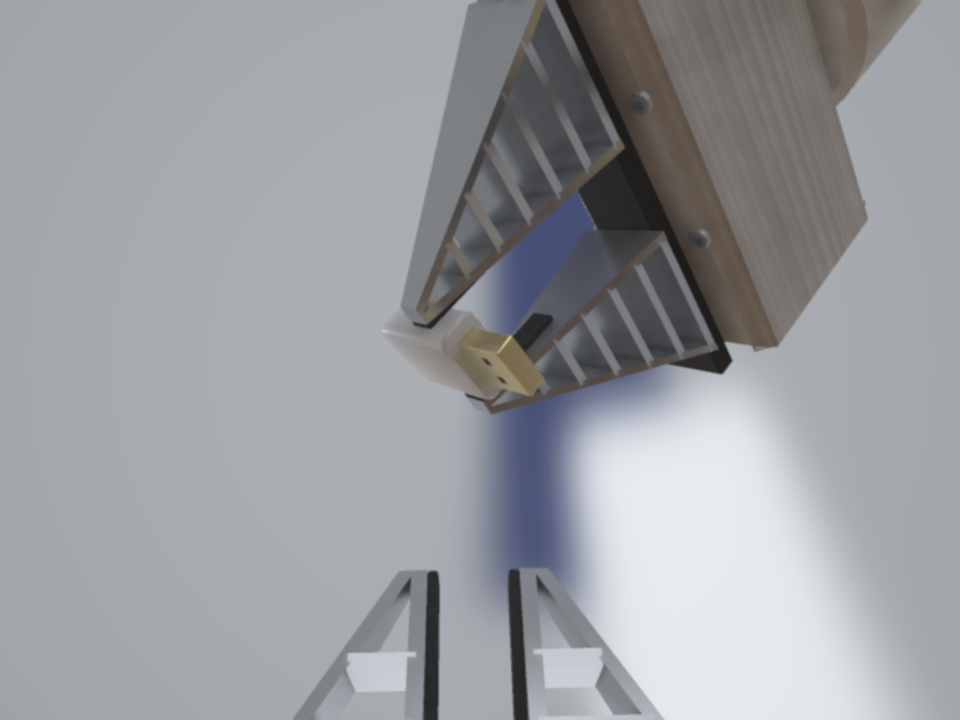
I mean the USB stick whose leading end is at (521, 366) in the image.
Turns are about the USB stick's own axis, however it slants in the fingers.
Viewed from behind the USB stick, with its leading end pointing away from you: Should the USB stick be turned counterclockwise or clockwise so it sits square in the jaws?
Counterclockwise

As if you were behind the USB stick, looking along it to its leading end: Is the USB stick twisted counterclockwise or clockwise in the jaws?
Clockwise

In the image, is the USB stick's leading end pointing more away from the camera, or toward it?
Toward

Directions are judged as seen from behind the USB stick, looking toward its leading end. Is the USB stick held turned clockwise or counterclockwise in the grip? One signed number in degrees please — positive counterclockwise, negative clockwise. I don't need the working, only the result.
-5

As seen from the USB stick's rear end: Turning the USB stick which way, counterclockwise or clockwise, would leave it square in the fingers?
Counterclockwise
